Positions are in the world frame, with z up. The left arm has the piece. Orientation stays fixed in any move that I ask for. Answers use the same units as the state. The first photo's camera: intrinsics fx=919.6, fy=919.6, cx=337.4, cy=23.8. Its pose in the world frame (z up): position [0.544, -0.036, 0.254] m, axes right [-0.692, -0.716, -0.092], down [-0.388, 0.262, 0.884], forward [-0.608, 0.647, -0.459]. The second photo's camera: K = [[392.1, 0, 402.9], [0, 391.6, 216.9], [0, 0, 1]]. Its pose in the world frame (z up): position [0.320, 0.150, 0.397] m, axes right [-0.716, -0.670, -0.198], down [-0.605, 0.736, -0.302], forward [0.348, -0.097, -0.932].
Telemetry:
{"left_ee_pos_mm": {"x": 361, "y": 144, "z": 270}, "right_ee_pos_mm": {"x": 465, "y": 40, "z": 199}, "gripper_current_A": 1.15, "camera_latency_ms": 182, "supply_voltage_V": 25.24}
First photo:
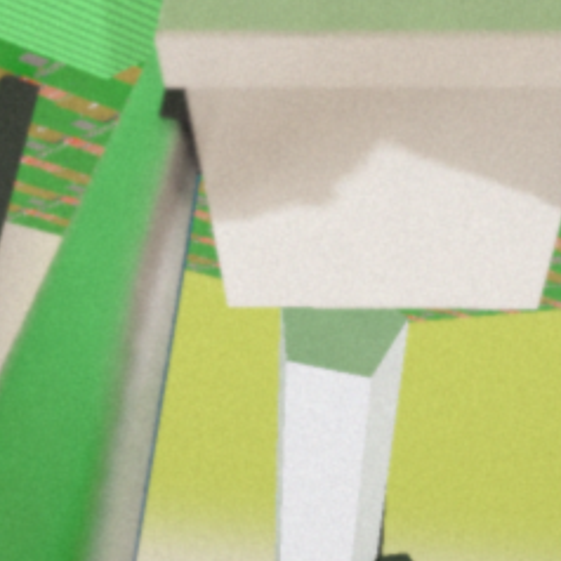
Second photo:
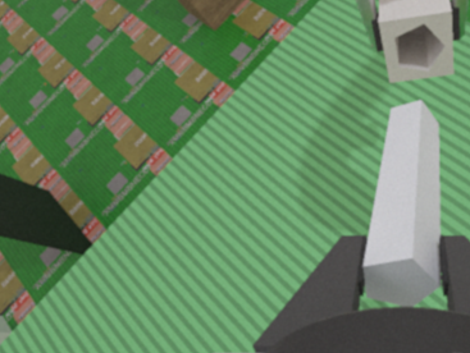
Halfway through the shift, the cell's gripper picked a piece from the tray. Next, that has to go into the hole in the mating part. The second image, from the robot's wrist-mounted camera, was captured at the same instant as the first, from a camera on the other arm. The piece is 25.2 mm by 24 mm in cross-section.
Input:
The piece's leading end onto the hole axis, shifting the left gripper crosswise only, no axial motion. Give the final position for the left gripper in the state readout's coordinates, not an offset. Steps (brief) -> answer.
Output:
Now at {"x": 361, "y": 144, "z": 270}
Move by {"x": -3, "y": -7, "z": 7}
x: 361 - 3 = 358
y: 144 - 7 = 137
z: 270 + 7 = 277
Answer: {"x": 358, "y": 137, "z": 277}
